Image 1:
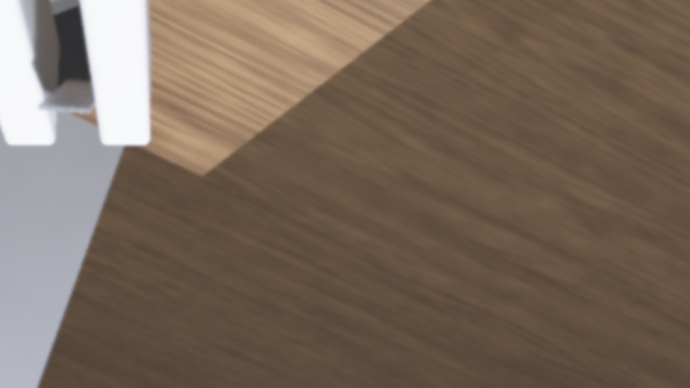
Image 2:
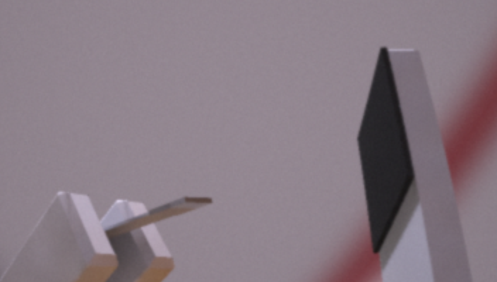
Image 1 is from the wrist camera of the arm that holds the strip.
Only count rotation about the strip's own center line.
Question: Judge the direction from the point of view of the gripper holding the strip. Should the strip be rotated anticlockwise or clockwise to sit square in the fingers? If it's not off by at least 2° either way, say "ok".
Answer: Anticlockwise
